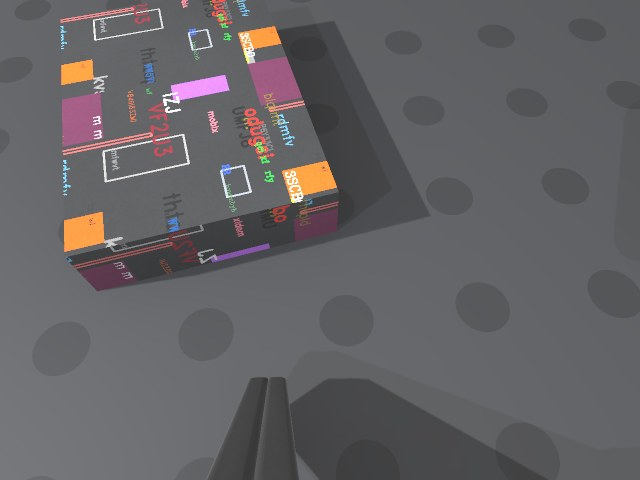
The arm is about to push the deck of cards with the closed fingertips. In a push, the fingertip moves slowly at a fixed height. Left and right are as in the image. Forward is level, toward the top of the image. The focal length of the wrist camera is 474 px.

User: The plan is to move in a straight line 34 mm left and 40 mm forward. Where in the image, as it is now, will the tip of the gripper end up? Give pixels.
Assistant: (139, 228)

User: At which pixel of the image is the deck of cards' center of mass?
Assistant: (188, 117)

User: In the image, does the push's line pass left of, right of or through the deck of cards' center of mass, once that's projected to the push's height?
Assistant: Left of it

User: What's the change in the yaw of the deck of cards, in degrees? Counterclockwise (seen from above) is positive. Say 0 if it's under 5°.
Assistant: -11
